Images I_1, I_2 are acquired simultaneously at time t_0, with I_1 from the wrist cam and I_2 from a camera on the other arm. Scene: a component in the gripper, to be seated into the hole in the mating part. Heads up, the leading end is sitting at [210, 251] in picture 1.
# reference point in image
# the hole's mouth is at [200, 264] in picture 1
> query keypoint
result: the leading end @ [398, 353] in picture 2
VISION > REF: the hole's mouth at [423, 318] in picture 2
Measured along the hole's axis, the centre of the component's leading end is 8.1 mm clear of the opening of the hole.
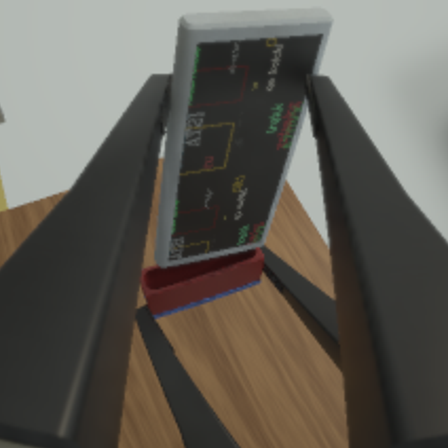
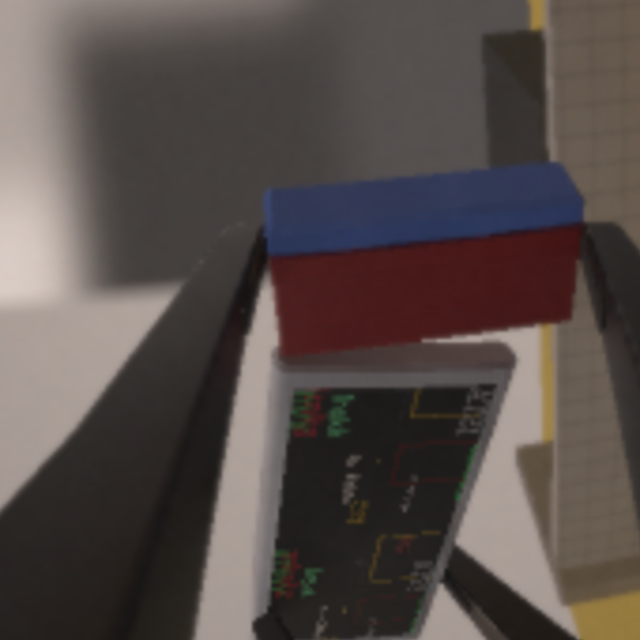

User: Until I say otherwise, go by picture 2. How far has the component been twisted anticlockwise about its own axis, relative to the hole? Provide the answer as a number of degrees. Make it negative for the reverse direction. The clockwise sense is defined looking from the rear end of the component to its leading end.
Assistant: -2
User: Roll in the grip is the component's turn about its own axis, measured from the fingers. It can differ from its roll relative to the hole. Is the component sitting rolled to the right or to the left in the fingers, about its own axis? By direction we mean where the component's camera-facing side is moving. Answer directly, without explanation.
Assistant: Left
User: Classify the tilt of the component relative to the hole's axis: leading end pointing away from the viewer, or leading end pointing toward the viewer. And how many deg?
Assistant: Toward, 1°
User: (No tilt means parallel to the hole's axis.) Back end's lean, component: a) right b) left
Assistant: b
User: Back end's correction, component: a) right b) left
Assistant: a
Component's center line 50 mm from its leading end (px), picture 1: [229, 165]
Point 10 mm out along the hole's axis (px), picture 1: [200, 253]
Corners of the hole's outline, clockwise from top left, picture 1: [141, 272], [249, 237], [259, 255], [148, 292]
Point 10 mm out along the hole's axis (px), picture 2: [424, 359]
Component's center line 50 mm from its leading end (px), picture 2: [362, 514]
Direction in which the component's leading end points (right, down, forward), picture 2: [0.17, -0.87, -0.46]
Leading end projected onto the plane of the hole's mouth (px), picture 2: [397, 320]
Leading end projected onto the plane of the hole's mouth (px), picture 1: [211, 260]
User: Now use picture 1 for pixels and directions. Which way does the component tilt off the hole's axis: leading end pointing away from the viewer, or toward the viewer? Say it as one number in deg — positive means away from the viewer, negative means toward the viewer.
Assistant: -6
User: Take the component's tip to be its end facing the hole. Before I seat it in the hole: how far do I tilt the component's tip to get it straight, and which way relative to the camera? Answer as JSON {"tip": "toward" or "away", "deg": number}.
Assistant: {"tip": "away", "deg": 6}
